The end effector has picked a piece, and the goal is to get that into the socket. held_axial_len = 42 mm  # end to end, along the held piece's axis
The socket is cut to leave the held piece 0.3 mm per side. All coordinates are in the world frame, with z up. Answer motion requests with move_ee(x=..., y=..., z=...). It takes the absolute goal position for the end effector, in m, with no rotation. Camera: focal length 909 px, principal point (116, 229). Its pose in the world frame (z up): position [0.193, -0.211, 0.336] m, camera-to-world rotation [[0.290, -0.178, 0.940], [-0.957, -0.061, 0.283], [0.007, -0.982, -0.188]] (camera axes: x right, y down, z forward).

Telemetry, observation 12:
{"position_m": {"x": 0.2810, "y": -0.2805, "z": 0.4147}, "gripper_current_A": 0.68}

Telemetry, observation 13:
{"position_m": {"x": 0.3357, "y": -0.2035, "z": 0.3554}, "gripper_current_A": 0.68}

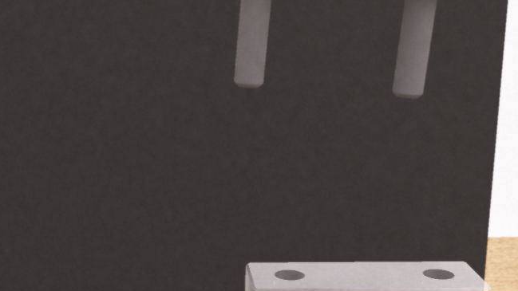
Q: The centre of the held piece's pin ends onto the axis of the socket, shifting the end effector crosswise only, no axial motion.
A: move_ee(x=0.3375, y=-0.2106, z=0.3556)
